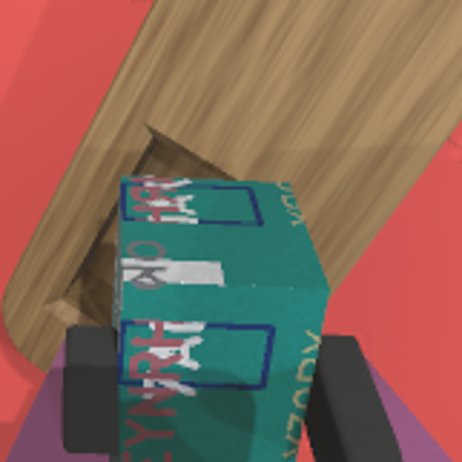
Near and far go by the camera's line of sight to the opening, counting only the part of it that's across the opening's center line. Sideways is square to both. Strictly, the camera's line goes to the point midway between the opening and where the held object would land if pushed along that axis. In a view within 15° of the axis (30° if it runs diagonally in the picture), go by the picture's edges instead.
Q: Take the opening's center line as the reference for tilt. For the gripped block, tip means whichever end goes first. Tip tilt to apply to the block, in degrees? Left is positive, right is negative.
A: -21.1°

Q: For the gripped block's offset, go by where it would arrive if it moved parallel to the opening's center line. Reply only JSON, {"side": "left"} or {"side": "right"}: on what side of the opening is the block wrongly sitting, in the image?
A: {"side": "right"}

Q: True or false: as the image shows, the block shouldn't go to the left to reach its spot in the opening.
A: False

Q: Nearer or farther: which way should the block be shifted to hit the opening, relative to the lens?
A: Farther

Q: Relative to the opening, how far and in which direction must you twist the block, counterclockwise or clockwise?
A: Twist it 22.9° clockwise.

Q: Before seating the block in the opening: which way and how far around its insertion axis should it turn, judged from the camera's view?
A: clockwise 22.9°

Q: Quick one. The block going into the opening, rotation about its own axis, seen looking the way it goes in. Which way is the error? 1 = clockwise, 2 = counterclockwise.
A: 2
